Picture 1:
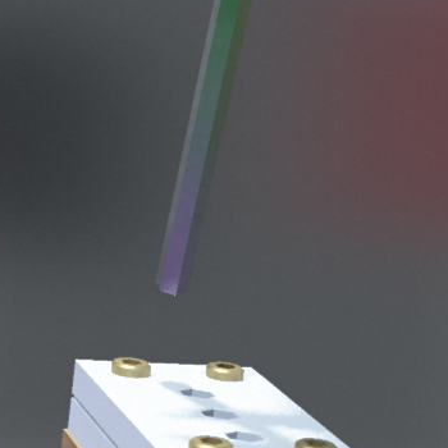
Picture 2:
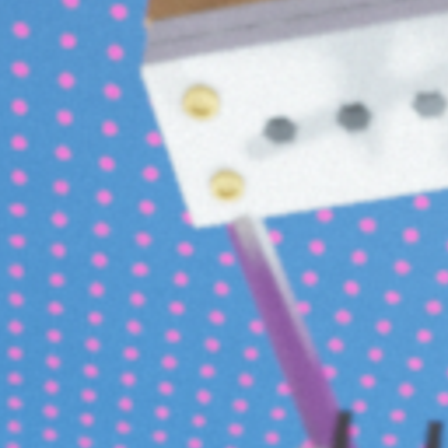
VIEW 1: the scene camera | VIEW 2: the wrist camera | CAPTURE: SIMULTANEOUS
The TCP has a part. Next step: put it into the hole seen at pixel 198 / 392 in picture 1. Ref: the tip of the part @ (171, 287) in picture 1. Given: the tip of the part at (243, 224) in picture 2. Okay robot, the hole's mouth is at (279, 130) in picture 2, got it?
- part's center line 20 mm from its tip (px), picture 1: (203, 138)
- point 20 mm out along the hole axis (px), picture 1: (218, 232)
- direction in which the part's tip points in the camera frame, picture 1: [-0.28, 0.85, 0.45]
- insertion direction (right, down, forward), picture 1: [-0.16, 0.96, 0.21]
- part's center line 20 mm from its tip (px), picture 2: (288, 334)
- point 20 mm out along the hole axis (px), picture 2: (274, 241)
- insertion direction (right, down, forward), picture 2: [0.02, -0.76, 0.65]
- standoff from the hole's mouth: 0.012 m
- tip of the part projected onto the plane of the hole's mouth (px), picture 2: (247, 160)
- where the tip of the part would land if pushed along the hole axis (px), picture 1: (159, 381)
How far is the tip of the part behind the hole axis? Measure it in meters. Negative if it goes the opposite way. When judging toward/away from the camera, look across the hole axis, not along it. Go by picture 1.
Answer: 0.003
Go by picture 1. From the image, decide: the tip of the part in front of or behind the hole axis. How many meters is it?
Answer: 0.003 m behind
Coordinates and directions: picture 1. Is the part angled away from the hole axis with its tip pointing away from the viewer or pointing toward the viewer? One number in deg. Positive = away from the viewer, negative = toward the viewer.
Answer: 16
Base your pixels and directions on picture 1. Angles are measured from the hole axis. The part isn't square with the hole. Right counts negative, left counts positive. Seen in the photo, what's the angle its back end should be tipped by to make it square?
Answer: 5°
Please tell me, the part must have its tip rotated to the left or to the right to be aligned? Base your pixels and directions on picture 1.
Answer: To the right.
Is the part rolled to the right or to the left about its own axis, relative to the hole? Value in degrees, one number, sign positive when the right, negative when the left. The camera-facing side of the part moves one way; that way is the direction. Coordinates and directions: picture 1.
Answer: 1
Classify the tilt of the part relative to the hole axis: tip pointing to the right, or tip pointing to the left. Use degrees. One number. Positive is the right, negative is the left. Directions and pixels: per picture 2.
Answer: -16
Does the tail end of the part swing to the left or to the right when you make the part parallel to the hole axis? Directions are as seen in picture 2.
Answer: left
